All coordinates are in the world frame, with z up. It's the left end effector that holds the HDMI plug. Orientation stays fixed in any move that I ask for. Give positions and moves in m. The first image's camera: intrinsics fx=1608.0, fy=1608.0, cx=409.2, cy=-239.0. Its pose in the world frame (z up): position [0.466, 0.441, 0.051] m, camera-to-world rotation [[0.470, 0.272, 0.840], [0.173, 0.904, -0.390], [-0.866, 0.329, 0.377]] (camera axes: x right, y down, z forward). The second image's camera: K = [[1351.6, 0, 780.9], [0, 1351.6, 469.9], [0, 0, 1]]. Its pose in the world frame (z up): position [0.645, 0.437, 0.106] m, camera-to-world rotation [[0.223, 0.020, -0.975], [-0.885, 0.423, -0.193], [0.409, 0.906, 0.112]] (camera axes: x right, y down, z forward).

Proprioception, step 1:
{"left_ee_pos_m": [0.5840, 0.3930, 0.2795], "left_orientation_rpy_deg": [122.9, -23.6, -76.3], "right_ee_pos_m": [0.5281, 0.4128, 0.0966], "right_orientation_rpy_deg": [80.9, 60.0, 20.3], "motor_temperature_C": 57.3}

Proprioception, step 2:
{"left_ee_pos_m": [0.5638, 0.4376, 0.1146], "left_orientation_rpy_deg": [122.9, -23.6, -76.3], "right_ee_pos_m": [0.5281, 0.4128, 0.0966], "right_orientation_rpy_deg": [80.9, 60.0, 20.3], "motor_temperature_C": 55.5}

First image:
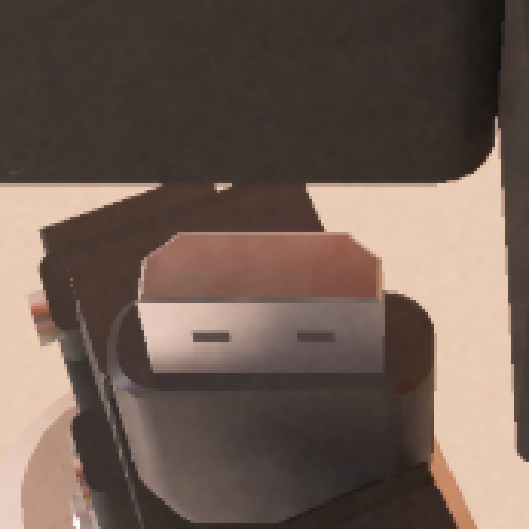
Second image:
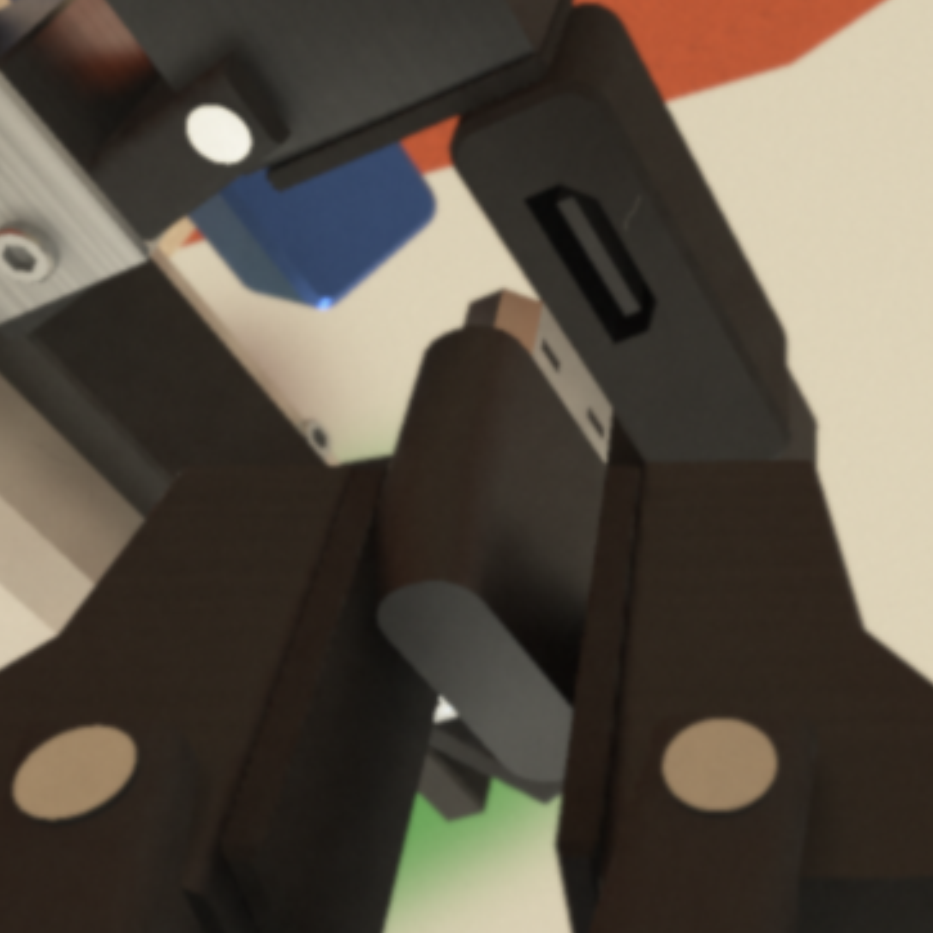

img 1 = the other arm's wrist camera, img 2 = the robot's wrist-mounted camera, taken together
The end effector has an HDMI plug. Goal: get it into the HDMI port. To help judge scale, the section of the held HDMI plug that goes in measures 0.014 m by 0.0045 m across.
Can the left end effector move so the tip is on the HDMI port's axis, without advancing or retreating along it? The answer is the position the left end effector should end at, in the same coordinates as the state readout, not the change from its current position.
[0.5640, 0.4358, 0.1158]
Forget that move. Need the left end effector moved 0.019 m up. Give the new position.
[0.5638, 0.4376, 0.1336]
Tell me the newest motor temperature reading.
55.5 C
